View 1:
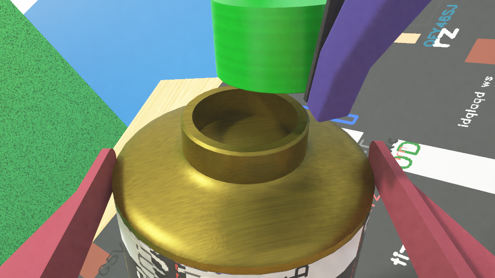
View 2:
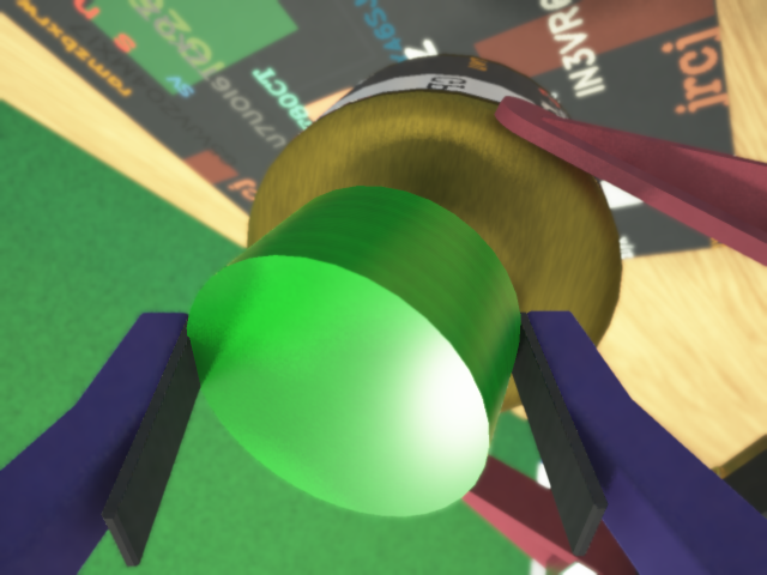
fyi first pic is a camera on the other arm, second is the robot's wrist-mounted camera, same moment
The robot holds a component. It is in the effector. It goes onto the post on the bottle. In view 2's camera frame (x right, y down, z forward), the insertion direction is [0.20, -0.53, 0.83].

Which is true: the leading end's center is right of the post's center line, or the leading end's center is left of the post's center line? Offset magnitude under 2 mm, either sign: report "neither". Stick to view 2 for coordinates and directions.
Left

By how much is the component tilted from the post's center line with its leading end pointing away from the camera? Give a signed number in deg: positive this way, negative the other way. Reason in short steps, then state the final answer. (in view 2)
Leading end at (387, 310)
20 mm back along its center line: (336, 385)
If it were straight, that would be at (360, 390)
The difference has a component of 4.3 px away from the camera
At about 5.0 px/mm, that's 4.3 / 5.0 = 0.9 mm
Its rear end leans asin(0.9 / 20) = 3° that way, so its leading end points towards the camera
Final answer: -3

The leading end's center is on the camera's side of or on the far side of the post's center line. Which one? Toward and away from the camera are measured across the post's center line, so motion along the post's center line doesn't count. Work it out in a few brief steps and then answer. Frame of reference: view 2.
View 2: leading end at (387, 310), post at (408, 337)
View 1: leading end at (287, 68), post at (245, 114)
Let g be the gap along the axis, d the offset away from view 2's camera, and s the offset to the right in view 2
s ≈ -5.2 mm
In view 2 it looks -3.4 mm out along the axis: 0.62 g + 0.78 d + 0.03 s = -3.4
In view 1 it looks 15.2 mm out along the axis: 0.84 g - 0.1 d - 0.53 s = 15.2
Solving: g = 13.1 mm, d = -14.6 mm
Final answer: Camera's side

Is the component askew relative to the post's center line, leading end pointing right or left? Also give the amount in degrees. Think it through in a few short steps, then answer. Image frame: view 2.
Leading end at (387, 310)
20 mm back along its center line: (336, 385)
If it were straight, that would be at (360, 390)
The difference has a component of 24.4 px left
At about 6.99 px/mm, that's 24.4 / 6.99 = 3.5 mm
Its rear end leans asin(3.5 / 20) = 10° that way, so its leading end points right
Final answer: Right, 10°

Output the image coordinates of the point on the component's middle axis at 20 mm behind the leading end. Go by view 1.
(286, 5)

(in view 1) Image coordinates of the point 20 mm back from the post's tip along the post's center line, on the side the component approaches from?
(246, 58)

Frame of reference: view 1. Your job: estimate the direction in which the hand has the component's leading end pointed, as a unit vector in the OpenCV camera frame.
[0.05, 0.90, 0.44]

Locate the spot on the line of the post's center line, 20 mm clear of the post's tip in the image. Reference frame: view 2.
(390, 405)

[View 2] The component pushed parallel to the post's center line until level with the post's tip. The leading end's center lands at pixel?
(400, 273)

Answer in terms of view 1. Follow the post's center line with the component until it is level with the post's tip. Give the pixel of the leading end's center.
(284, 103)

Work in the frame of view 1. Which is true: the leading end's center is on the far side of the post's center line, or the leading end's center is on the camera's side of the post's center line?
Far side

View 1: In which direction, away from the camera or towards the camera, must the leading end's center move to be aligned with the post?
Towards
